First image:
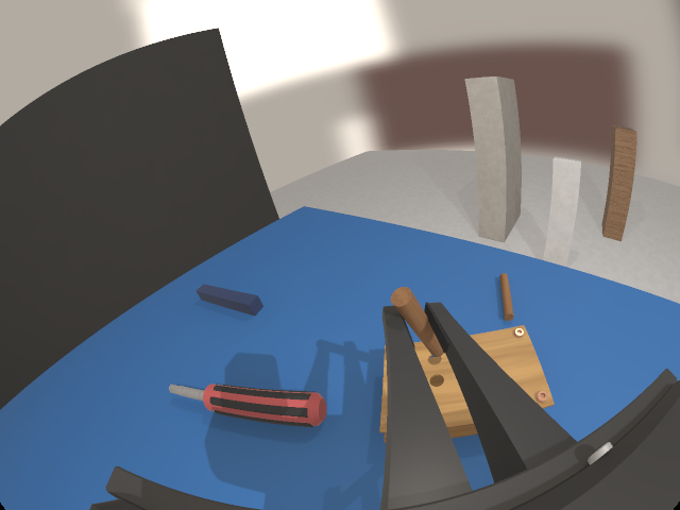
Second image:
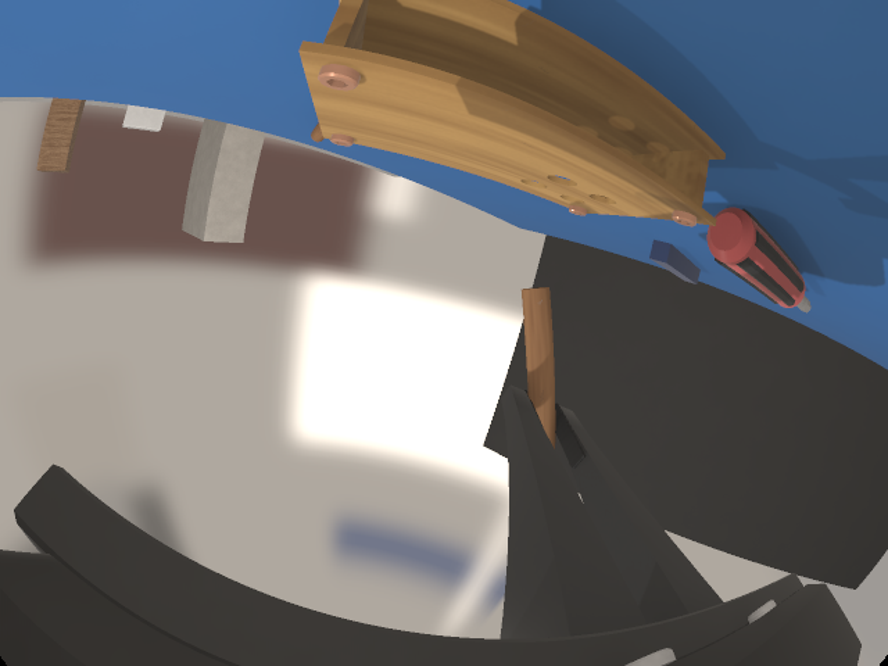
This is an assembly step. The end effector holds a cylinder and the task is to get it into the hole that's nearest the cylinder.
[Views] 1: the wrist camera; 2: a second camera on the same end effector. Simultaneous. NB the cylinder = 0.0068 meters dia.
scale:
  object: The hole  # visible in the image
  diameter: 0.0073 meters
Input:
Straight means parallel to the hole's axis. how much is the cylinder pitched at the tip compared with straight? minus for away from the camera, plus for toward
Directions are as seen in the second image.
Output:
-2°

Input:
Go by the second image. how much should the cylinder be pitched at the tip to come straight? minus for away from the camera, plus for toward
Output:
+2°

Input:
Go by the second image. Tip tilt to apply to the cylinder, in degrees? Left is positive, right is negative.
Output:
-21°

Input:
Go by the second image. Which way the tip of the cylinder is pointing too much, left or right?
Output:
It points too much to the left.

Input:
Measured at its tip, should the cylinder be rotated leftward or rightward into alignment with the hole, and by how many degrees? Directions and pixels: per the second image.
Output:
Rightward, 21°
